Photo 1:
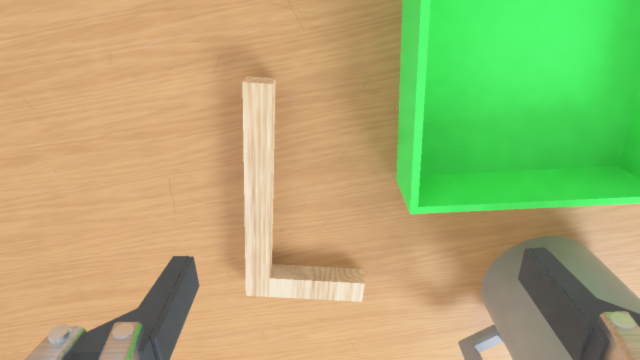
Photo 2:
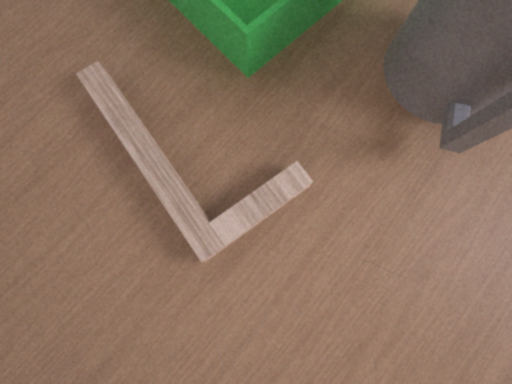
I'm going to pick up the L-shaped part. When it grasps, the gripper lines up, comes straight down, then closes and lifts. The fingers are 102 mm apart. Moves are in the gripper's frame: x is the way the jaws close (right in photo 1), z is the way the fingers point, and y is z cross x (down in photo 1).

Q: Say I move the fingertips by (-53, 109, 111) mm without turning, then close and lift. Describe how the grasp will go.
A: A finger hits the L-shaped part on the way in.
